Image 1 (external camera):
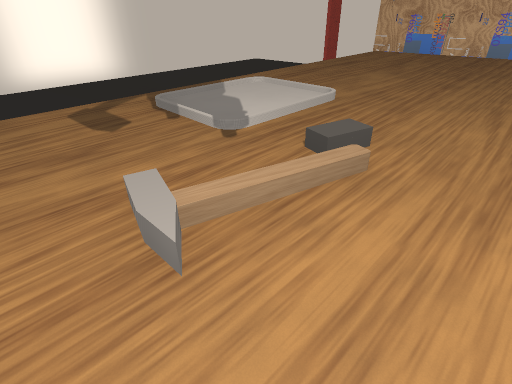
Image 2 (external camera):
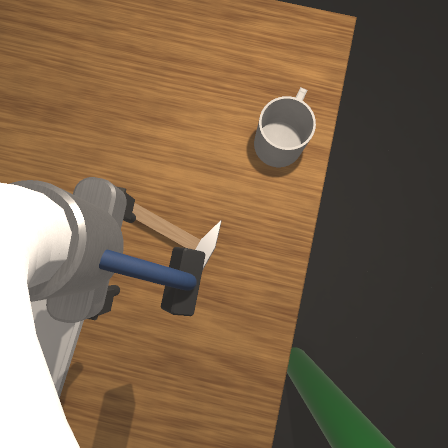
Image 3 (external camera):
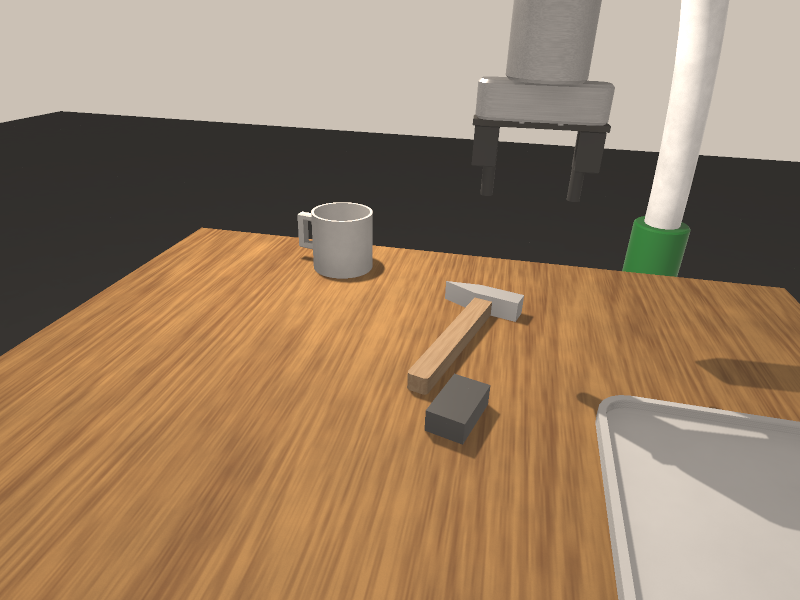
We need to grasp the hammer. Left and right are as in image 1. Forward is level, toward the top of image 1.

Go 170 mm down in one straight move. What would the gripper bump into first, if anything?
The hammer
